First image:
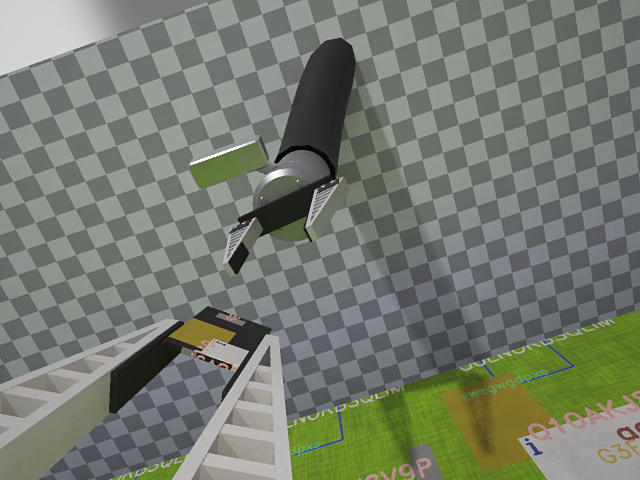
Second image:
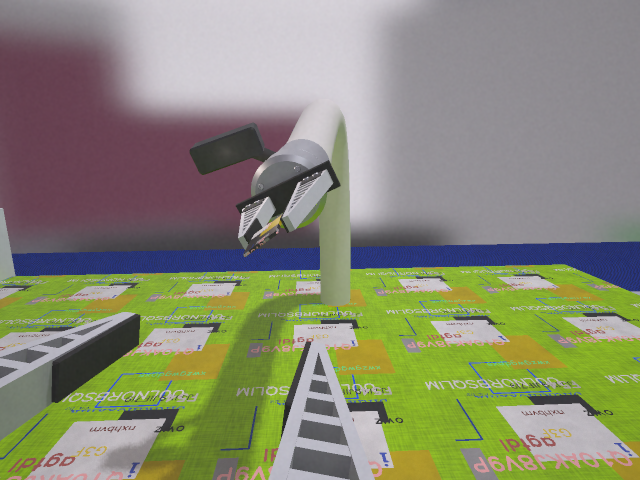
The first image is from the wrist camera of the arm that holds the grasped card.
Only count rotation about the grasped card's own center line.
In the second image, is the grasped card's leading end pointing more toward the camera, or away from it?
toward
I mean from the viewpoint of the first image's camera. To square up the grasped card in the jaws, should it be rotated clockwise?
no
